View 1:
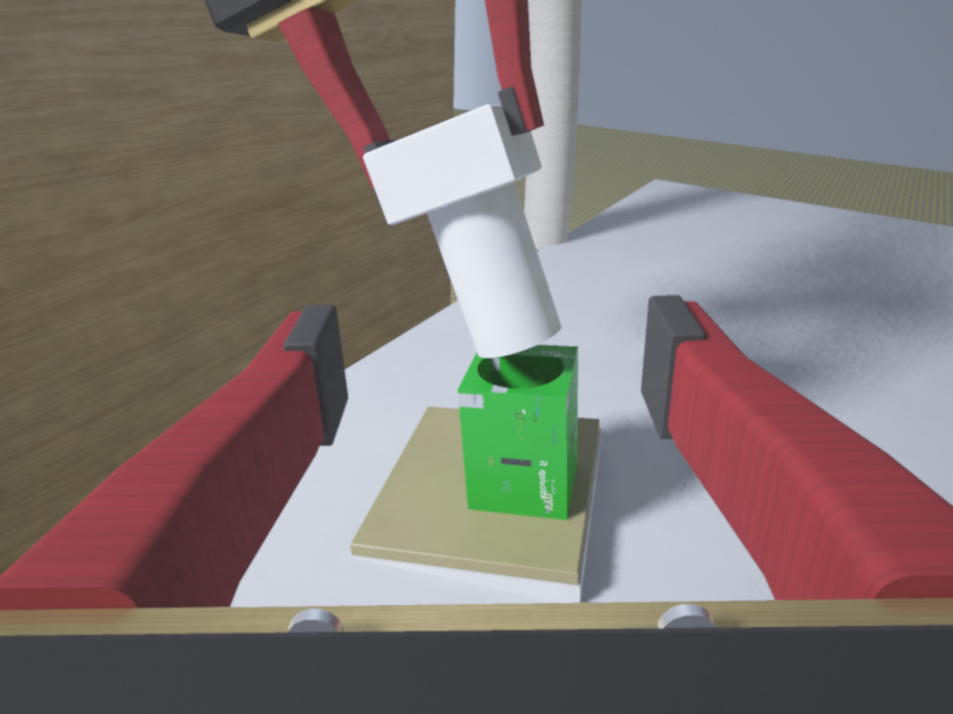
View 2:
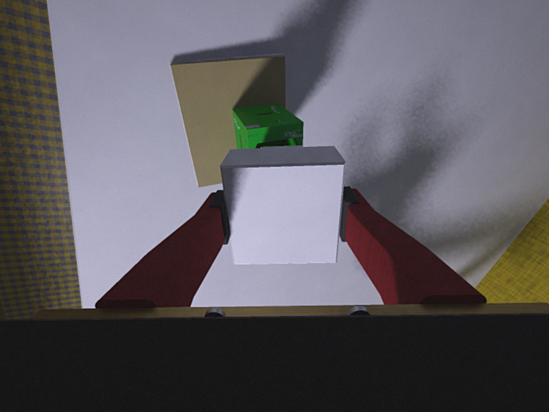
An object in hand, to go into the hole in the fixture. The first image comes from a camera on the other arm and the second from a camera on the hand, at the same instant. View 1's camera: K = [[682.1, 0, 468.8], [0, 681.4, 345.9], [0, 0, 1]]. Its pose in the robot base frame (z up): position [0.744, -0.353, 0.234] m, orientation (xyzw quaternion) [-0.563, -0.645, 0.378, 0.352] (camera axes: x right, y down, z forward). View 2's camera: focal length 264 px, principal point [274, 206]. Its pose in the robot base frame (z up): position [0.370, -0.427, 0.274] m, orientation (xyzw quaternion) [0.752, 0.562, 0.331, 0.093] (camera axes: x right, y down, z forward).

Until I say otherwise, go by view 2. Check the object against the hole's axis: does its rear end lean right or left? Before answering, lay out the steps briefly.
Leading end at [282, 159]
50 mm back along its center line: [282, 183]
If it were straight, that would be at [306, 190]
The difference has a component of 23.1 px left
At about 1.46 px/mm, that's 23.1 / 1.46 = 15.8 mm
Its rear end leans asin(15.8 / 50) = 18° that way, so its leading end points right
So: left
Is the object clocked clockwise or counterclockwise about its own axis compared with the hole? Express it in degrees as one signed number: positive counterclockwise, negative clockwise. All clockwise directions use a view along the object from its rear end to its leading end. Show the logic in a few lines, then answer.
Across its leading end, its midline runs from [258, 160] to [306, 159]
Matched to the hole, that would run from [258, 161] to [306, 158]
So it's rolled about 1° clockwise
So: -1
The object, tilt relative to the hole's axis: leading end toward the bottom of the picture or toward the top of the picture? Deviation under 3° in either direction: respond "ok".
down
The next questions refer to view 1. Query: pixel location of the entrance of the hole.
[520, 366]
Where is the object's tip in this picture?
[519, 339]
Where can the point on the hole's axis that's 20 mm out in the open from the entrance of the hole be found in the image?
[518, 327]
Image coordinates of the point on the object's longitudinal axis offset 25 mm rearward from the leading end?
[501, 287]
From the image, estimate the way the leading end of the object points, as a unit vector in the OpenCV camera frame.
[0.33, 0.92, 0.22]
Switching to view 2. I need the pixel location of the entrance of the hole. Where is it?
[276, 153]
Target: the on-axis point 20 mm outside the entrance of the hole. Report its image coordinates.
[284, 163]
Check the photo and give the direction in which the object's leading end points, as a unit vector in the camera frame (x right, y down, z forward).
[0.02, -0.45, 0.89]
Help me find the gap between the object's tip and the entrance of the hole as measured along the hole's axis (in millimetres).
13.9
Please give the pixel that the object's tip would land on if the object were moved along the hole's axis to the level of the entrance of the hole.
[276, 153]
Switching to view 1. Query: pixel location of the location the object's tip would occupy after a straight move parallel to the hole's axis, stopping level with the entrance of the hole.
[520, 366]
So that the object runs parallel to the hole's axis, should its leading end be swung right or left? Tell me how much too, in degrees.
16° left
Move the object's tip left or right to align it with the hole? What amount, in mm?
0.0 mm
